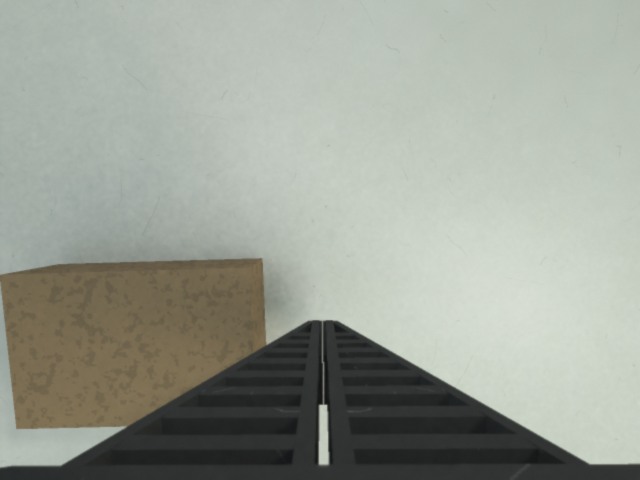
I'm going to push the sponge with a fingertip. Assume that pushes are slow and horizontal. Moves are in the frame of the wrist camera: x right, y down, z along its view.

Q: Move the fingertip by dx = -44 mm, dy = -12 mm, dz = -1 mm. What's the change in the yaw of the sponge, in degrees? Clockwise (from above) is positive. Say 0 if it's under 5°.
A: -7

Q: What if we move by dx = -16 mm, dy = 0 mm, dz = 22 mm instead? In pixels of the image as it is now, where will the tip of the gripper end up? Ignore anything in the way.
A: [288, 323]

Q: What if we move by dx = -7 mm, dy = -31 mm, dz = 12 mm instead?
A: [307, 260]

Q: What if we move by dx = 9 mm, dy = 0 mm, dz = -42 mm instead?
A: [356, 389]
